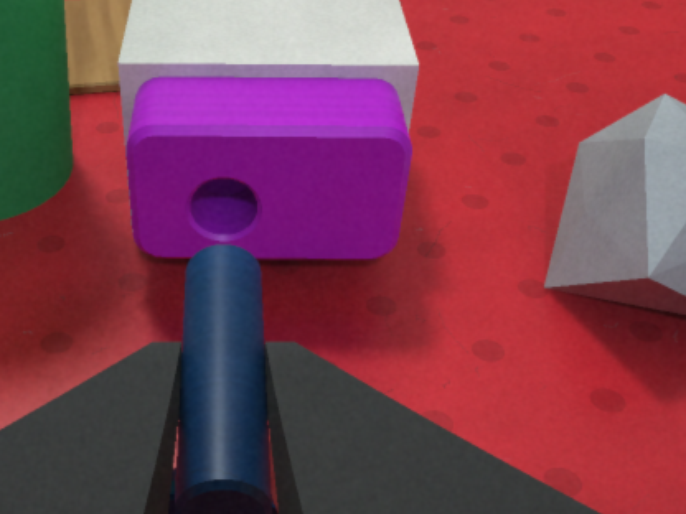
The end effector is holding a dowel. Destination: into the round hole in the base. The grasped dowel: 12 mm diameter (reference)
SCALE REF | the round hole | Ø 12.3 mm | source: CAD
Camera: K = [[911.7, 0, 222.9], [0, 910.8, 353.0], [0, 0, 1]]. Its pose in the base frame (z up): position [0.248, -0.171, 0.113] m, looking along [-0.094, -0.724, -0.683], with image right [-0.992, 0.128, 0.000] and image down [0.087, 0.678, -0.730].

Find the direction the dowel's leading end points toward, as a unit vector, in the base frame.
[-0.13, -0.99, 0.02]

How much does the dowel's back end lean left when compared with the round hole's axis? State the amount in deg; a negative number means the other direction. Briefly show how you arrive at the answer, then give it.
Leading end at [223, 271]
30 mm back along its center line: [223, 410]
If it were straight, that would be at [219, 408]
The difference has a component of 3.8 px right
At about 7.4 px/mm, that's 3.8 / 7.4 = 0.5 mm
Its back end leans asin(0.5 / 30) = 1° that way, so its leading end points left
Answer: -1

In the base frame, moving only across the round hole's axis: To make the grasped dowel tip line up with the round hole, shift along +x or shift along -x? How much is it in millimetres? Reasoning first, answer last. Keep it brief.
Move right ≈ -0.2 mm, along [-0.99, 0.14, -0.02]
Move to the far side ≈ 4.7 mm, along [0.02, 0.00, -1.00]
x: -0.2 × -0.99 + 4.7 × 0.02 = 0.3 mm
Answer: +x, 0.3 mm

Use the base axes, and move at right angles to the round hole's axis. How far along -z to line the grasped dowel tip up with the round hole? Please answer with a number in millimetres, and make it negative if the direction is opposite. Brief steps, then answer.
Move right ≈ -0.2 mm, along [-0.99, 0.14, -0.02]
Move to the far side ≈ 4.7 mm, along [0.02, 0.00, -1.00]
z: -0.2 × -0.02 + 4.7 × -1.0 = -4.7 mm
Answer: 4.7

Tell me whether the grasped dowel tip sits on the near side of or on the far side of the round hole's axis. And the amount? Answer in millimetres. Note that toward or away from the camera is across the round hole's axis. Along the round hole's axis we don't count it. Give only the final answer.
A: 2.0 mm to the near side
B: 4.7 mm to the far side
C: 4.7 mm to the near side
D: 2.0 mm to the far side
C

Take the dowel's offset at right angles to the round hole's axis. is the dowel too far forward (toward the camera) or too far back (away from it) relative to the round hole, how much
too far forward, 4.7 mm

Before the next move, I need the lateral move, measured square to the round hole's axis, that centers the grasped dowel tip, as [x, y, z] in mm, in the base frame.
[0.3, 0.0, -4.7]

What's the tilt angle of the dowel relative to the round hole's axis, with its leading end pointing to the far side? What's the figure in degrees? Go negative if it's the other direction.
-1

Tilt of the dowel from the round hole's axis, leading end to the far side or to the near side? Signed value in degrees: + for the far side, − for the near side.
-1
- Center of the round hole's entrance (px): [223, 210]
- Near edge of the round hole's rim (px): [224, 181]
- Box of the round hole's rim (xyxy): [190, 181, 257, 237]
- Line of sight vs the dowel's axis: 39°
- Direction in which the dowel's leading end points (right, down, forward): [0.00, -0.69, 0.72]

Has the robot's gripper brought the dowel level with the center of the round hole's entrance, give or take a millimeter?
No
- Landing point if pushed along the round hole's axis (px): [225, 188]
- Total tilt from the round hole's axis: 1°
